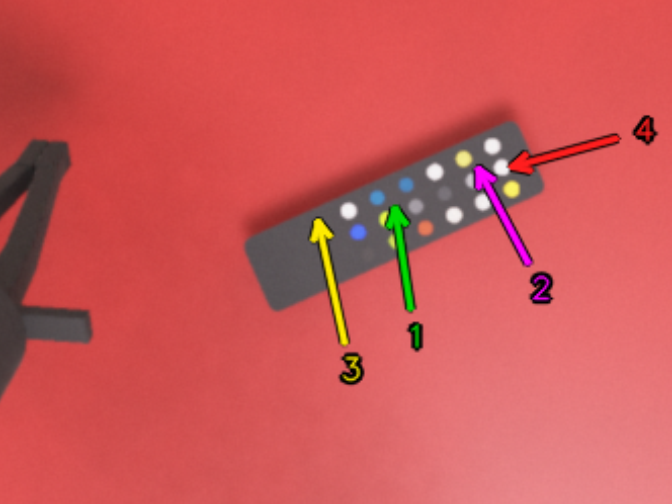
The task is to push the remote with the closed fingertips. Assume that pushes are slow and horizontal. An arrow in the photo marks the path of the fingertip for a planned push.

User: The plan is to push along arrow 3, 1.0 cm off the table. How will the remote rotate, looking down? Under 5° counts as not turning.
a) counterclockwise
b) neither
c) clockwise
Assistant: c
